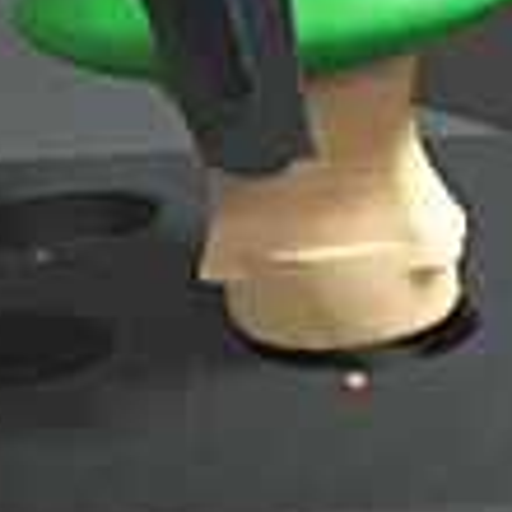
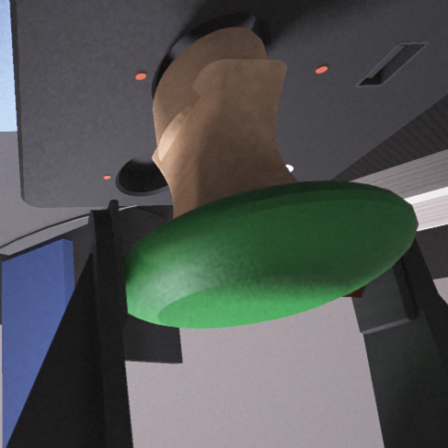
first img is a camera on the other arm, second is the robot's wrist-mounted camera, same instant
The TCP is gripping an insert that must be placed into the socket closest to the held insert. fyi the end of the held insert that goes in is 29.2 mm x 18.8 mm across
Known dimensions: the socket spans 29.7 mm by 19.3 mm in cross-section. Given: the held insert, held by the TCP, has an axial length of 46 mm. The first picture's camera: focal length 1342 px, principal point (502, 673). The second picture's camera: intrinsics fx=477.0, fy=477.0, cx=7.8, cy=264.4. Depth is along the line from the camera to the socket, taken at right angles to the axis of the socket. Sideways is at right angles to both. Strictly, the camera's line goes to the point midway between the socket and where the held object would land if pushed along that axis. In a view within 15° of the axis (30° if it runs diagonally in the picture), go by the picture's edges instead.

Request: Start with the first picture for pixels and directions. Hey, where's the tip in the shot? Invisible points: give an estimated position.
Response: (346, 309)
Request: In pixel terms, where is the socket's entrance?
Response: (361, 325)
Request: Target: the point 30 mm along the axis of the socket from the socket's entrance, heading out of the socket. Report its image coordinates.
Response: (329, 92)
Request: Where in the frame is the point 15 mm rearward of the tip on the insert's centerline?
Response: (322, 198)
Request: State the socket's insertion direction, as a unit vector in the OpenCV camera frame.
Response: [0.04, 0.70, 0.71]
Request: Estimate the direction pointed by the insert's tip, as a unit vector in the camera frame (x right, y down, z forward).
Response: [0.11, 0.70, 0.71]
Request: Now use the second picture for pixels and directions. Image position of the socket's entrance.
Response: (206, 72)
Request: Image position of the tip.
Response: (203, 82)
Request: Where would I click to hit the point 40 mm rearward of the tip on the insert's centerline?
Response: (235, 270)
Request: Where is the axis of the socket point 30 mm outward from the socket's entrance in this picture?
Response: (225, 208)
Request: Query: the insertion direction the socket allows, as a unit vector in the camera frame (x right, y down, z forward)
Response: [-0.01, -0.96, 0.27]
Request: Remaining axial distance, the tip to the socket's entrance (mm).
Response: 3.3 mm
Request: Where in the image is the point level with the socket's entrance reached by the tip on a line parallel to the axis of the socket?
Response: (201, 68)
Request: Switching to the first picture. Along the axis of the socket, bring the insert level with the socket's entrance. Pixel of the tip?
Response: (349, 332)
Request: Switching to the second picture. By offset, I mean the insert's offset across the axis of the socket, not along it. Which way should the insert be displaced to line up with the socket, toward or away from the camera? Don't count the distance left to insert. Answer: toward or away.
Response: away
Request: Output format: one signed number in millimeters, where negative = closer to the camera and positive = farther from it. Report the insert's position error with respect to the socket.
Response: -1.9
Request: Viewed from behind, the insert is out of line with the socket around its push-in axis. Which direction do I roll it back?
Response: Counterclockwise
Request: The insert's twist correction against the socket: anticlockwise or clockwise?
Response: The twist correction is anticlockwise.
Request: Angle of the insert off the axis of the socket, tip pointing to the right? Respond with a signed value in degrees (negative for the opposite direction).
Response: -1
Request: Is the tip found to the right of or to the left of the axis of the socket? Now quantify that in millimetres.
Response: Left, 0.8 mm
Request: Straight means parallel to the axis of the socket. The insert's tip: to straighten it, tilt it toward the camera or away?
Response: Toward, by 3°.
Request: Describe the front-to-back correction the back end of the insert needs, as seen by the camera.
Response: Leaning away from the camera
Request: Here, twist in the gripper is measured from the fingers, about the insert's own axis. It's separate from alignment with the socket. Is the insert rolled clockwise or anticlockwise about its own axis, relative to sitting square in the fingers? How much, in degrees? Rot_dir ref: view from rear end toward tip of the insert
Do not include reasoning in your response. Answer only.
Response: Clockwise, 5°
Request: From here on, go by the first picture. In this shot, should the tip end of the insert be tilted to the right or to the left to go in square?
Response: It should be tilted to the left.
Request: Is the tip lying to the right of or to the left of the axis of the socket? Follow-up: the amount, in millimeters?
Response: Left, 1.6 mm
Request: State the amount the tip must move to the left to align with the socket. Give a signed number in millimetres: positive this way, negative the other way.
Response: -1.6
